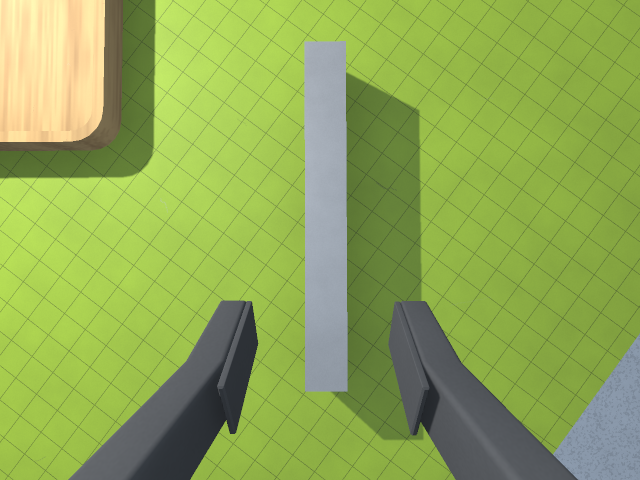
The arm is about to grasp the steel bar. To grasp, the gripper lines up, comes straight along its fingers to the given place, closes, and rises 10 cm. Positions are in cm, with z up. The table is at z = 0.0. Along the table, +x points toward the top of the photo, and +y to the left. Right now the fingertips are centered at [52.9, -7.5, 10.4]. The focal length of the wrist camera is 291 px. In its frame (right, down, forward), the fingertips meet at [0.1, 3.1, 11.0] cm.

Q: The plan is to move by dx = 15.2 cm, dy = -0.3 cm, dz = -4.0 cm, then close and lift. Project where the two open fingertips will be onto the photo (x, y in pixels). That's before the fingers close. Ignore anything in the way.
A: [280, 13] and [376, 12]

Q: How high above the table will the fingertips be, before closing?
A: 6.4 cm

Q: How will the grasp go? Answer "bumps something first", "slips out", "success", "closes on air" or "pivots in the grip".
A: closes on air

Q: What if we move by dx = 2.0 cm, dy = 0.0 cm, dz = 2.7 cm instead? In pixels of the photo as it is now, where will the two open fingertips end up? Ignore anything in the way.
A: [234, 276] and [412, 276]
